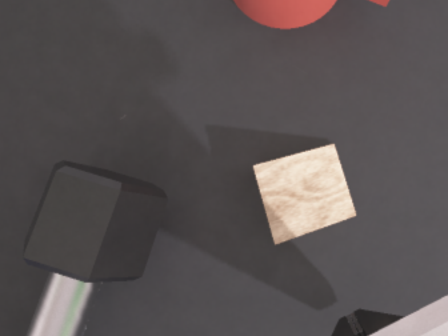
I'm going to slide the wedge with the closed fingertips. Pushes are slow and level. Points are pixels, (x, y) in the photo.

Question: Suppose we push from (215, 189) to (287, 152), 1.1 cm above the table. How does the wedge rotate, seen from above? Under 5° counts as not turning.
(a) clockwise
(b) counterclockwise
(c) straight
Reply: a
